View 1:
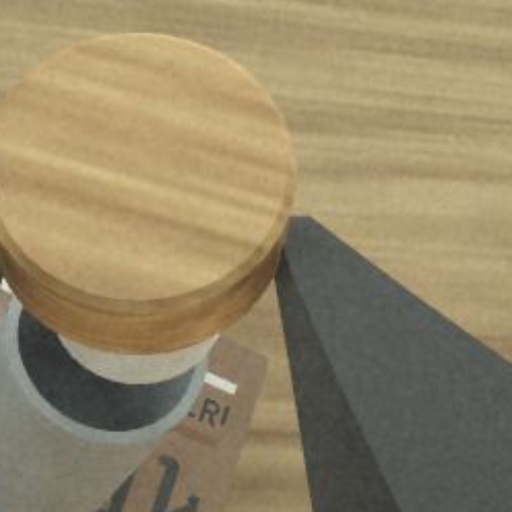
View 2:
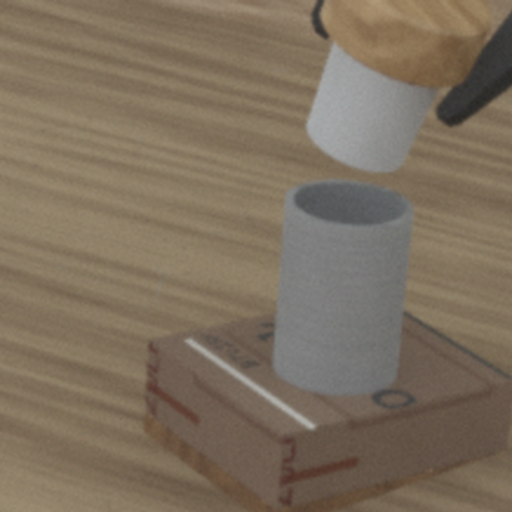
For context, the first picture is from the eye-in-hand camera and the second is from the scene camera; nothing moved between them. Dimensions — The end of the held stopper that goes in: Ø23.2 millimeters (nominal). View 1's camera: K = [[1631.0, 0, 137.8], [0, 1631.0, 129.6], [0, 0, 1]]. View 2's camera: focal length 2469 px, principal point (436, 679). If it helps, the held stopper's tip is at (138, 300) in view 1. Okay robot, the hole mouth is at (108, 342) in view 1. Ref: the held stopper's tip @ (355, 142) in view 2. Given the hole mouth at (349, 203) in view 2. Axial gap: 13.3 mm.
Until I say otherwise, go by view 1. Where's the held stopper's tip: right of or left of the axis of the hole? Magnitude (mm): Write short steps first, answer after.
Tip at (138, 300), hole at (108, 342)
Gap along the axis ≈ 13.3 mm
Pushed straight in, it lands at (107, 342)
Its miss has a component of 0.3 px left
Scale that way ≈ 7.53 px/mm
Offset = 0.3 / 7.53 = 0.0 mm
Final answer: 0.0 mm
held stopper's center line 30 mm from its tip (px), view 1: (138, 190)
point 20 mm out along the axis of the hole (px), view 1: (155, 277)
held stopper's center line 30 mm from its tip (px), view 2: (407, 15)
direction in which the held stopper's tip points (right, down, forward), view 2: [-0.37, 0.72, 0.59]
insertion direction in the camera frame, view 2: [-0.10, 0.85, 0.52]
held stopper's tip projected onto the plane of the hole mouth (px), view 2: (349, 203)
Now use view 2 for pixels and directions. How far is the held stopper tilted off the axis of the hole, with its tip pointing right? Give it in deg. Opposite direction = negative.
-16
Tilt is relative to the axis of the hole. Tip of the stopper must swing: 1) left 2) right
2
